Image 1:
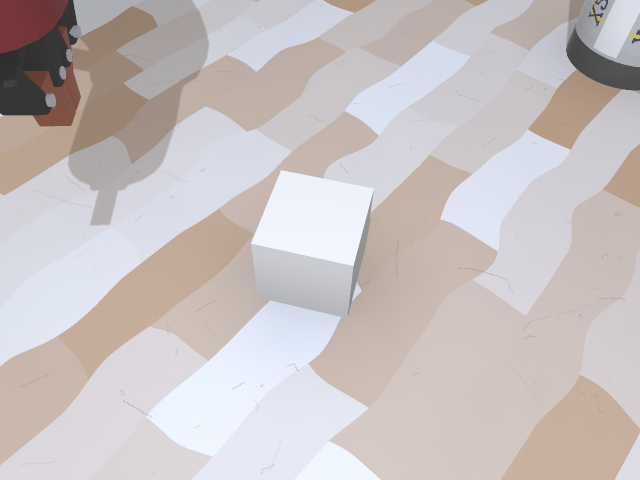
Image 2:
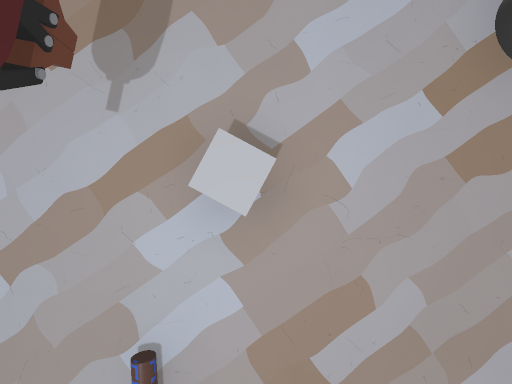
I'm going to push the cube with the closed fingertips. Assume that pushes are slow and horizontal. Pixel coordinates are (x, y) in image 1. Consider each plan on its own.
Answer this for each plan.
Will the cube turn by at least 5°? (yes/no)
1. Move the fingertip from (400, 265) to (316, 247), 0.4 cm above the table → yes
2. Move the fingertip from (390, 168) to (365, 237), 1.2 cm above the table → yes
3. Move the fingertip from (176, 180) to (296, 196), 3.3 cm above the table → yes
